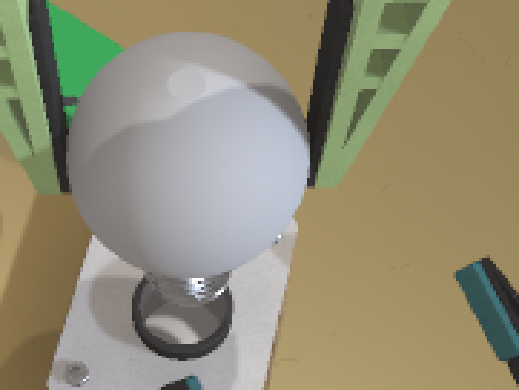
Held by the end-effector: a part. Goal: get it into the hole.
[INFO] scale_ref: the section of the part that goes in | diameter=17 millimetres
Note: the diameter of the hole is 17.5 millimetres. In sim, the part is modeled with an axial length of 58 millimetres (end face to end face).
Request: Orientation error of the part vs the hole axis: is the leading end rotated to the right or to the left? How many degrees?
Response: Right, 1°
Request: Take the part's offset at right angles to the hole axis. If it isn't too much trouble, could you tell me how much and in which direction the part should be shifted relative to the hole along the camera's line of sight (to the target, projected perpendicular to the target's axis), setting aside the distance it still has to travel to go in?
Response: 1.5 mm toward the camera
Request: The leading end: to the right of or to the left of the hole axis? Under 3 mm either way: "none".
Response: none
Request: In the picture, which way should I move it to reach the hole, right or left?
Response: left
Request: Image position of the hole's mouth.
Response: (182,305)
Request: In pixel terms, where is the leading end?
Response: (188,269)
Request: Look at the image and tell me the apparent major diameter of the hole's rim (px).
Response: 86 px
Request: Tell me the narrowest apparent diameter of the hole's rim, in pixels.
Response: 78 px
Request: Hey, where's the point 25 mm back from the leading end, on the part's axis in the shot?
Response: (188,203)
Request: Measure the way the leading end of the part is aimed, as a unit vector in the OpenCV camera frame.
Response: [0.04, 0.40, 0.92]
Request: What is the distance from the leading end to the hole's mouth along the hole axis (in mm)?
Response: 13.3 mm
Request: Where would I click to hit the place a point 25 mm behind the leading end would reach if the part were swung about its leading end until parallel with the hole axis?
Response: (190,204)
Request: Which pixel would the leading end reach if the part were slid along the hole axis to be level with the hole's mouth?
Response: (188,298)
